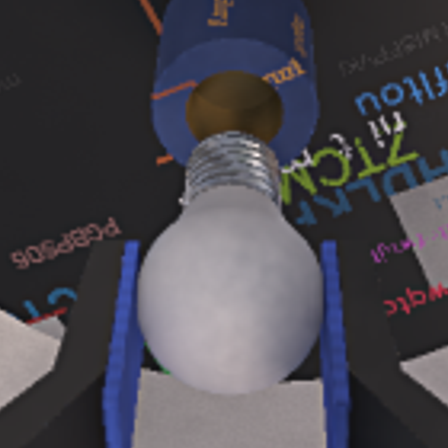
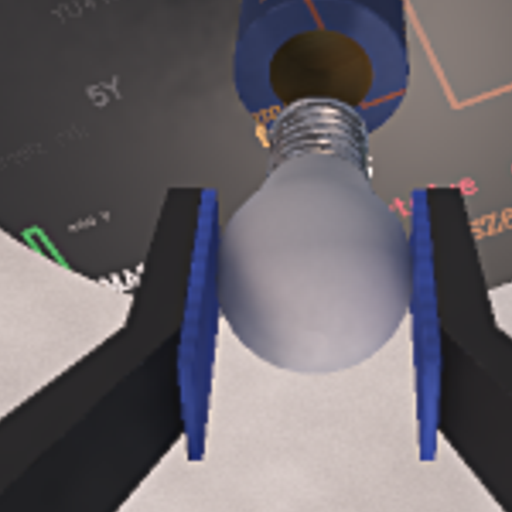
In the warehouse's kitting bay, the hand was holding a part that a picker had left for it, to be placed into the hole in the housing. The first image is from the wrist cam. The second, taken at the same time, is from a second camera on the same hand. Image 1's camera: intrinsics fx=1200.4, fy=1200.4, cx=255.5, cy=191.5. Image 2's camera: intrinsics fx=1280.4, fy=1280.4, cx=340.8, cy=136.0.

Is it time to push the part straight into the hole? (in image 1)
Yes. It's lined up and straight, so push it straight in.
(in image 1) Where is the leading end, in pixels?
[233, 168]
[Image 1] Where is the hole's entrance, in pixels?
[234, 113]
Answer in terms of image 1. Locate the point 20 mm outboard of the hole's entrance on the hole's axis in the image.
[232, 186]
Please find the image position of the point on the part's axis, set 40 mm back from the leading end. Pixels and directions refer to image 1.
[229, 357]
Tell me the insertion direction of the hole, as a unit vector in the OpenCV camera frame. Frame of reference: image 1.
[0.00, -0.57, 0.82]
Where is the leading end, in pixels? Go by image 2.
[319, 135]
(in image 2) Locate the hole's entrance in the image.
[321, 74]
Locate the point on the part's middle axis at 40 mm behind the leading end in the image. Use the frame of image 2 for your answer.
[312, 335]
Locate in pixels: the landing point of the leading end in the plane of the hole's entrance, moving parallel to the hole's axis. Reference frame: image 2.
[321, 75]
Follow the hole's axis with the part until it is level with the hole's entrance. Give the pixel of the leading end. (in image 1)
[234, 112]
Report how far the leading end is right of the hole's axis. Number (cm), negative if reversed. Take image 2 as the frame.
0.0
